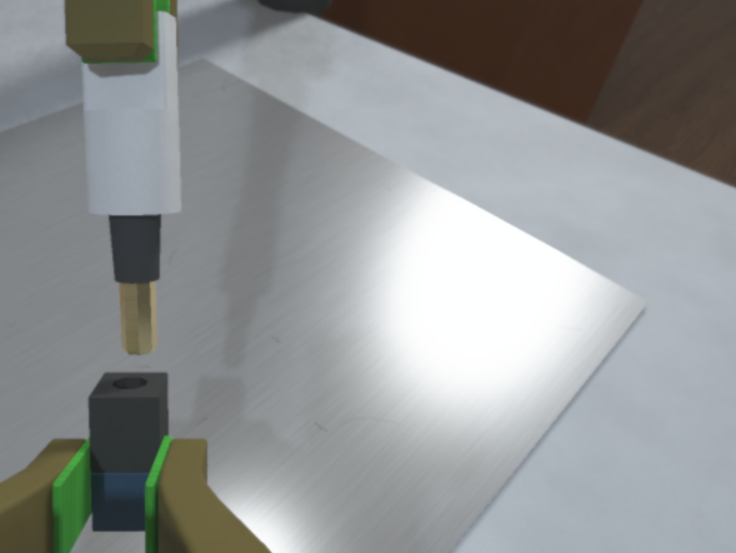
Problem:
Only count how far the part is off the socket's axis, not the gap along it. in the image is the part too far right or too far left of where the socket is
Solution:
too far right
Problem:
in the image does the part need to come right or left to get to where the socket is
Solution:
left
